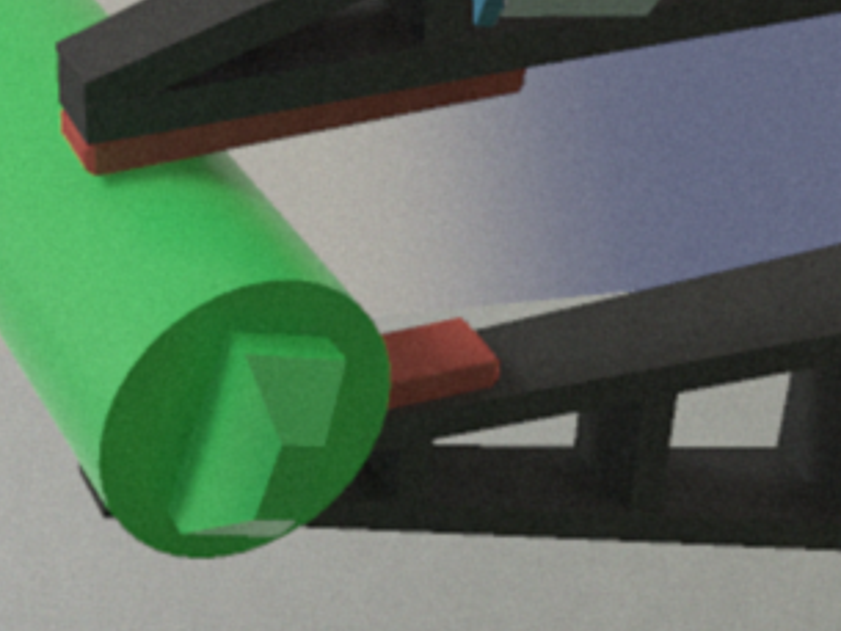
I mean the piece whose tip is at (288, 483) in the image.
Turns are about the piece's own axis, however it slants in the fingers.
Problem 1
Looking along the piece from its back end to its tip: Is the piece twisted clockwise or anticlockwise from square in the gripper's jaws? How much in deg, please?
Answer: Anticlockwise, 19°

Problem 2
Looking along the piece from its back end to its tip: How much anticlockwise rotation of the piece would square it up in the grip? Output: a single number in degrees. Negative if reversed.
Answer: -19
